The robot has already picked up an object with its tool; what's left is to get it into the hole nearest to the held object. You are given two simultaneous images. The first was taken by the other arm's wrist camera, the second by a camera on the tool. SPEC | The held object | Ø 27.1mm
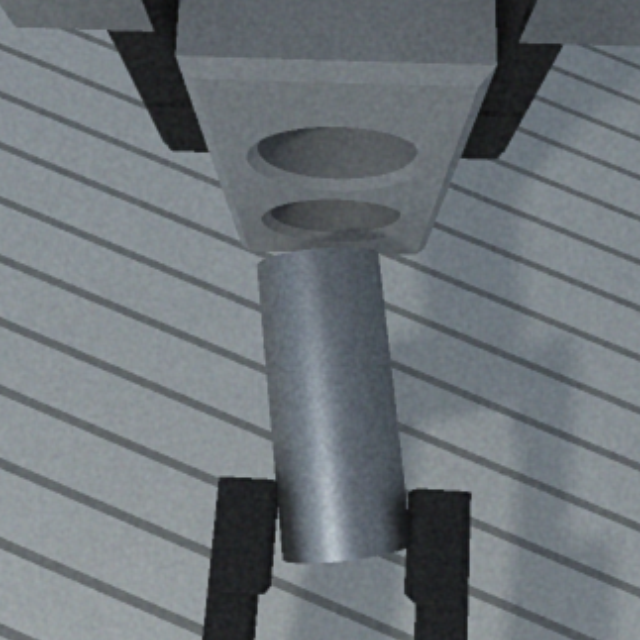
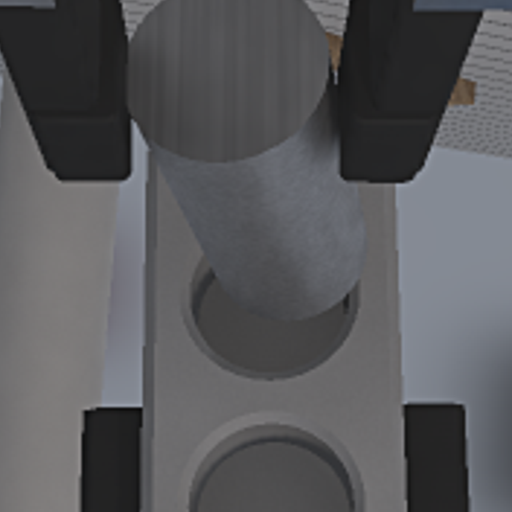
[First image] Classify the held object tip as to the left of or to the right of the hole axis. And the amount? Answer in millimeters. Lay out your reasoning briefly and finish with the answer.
Leading end at [318, 260], hole at [335, 222]
Gap along the axis ≈ 7.1 mm
Pushed straight in, it lands at [318, 229]
Its miss has a component of 16.4 px to the left
Scale that way ≈ 4.55 px/mm
Offset = 16.4 / 4.55 = 3.6 mm
Answer: Left, 3.6 mm
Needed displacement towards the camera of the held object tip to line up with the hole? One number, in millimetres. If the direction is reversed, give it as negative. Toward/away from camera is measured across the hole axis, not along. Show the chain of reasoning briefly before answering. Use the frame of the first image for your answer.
The first image: leading end at [318, 260], hole at [335, 222]
The second image: leading end at [289, 246], hole at [269, 292]
Let g be the gap along the axis, d the offset away from the first image's camera, and s the offset to the right in the first image
s ≈ -3.6 mm
In the first image it looks 8.5 mm out along the axis: 0.96 g + 0.29 d = 8.5
In the second image it looks 7.5 mm out along the axis: 0.28 g + 0.96 d + 0.08 s = 7.5
Solving: g = 7.0 mm, d = 6.1 mm
Answer: +6.1
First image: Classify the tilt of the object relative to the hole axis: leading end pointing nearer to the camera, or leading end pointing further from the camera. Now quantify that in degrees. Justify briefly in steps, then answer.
If it were straight, the object would be seen about 76° from end-on
It's seen about 79° from end-on
Its tail end leans 79 - 76 = 3° further from the camera, so its leading end points nearer to the camera
Answer: Nearer, 3°
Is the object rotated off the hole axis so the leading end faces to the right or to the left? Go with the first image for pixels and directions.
Left
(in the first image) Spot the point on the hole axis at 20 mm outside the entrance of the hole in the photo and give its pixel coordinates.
[333, 313]
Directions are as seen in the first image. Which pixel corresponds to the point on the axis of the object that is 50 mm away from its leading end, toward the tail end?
[341, 492]
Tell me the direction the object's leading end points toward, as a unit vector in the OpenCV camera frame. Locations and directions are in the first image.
[-0.11, -0.98, 0.19]
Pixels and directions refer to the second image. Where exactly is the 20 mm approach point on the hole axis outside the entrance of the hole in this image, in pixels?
[266, 257]
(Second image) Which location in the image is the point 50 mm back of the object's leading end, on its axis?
[240, 110]
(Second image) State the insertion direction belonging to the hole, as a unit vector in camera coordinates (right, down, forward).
[0.00, 0.26, 0.96]
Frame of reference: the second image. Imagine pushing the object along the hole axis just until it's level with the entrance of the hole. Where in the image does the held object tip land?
[289, 258]
